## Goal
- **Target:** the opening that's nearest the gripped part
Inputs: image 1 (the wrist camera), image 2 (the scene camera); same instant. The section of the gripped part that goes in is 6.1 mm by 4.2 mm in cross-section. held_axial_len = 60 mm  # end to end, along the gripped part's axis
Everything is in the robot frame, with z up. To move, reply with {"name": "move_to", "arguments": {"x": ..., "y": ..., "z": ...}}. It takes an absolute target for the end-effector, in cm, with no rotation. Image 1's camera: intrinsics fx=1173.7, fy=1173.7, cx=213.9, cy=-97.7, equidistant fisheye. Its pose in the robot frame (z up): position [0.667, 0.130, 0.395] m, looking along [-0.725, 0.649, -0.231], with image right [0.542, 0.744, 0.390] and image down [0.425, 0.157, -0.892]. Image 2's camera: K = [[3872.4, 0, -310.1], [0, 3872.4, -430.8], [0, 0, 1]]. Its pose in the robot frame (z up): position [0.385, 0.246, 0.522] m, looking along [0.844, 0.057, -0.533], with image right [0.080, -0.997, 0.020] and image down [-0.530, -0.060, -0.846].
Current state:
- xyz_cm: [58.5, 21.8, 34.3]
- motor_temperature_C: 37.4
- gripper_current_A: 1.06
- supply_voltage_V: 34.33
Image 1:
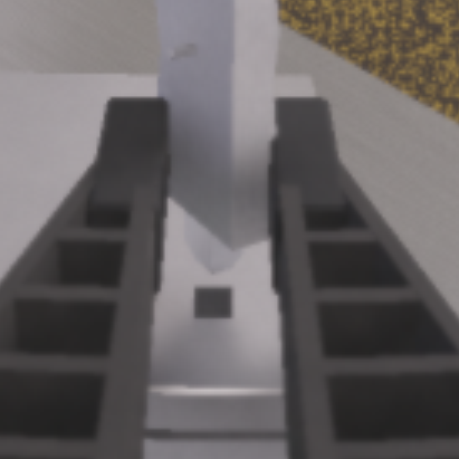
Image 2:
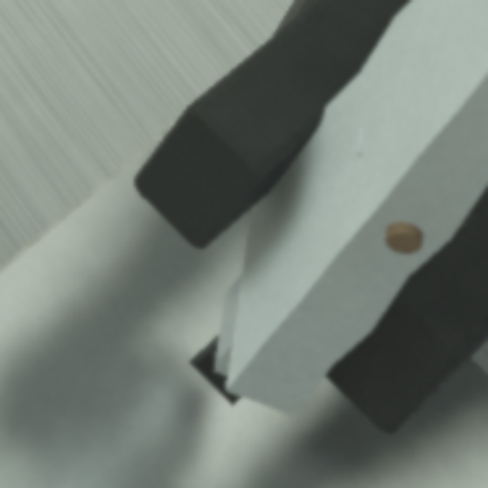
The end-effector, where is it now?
[58.5, 21.8, 34.3]
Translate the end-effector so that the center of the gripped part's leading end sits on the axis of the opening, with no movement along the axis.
{"name": "move_to", "arguments": {"x": 58.7, "y": 21.6, "z": 34.3}}
